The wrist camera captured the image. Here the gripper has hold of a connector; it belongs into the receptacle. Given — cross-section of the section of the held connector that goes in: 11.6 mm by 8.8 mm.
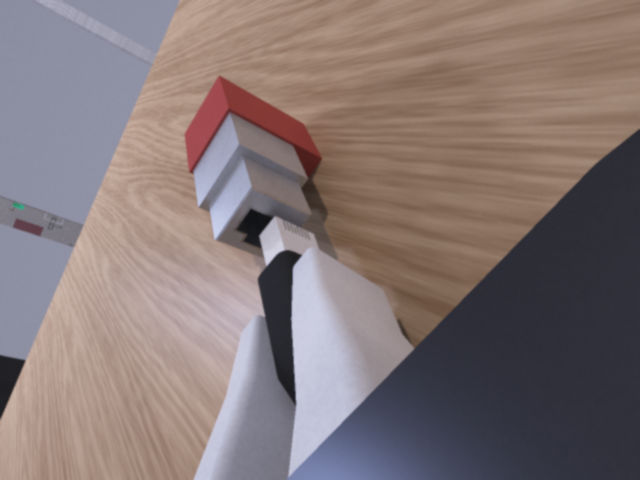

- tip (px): (286, 234)
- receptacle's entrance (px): (264, 227)
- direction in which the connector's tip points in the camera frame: [-0.23, -0.63, 0.74]
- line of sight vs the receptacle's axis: 37 deg
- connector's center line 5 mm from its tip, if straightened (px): (291, 246)
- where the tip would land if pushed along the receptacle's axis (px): (284, 228)
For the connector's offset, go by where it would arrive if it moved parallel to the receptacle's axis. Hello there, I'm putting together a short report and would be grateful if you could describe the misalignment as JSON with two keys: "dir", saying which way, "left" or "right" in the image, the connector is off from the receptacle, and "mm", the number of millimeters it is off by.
{"dir": "right", "mm": 4.7}
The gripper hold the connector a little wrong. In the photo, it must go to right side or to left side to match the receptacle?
Left side
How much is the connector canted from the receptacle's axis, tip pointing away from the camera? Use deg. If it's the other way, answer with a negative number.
-2
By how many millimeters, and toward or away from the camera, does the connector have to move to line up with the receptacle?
2.2 mm toward the camera.
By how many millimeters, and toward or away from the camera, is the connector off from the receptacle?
2.2 mm away from the camera.
